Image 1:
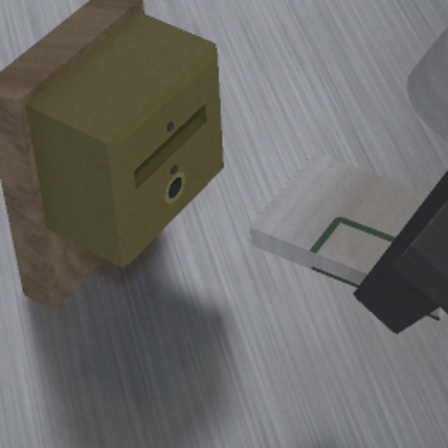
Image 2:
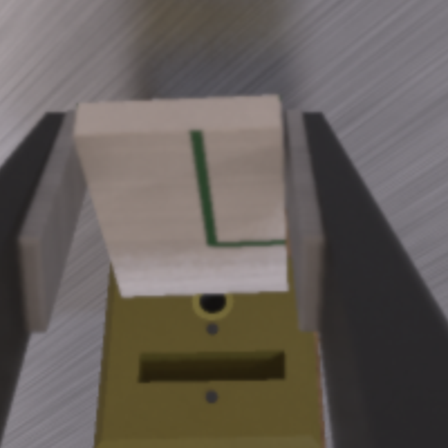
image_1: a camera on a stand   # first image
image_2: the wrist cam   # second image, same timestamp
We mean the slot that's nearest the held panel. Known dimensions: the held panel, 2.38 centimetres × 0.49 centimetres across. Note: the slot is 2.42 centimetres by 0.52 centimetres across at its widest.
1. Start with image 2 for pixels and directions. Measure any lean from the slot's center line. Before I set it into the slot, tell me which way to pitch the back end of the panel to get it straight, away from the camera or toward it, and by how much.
Away from the camera by 3°
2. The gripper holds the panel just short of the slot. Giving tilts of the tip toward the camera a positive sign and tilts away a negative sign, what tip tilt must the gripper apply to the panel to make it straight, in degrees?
+3°
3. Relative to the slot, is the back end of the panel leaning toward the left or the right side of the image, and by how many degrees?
Toward the left side, 2 degrees
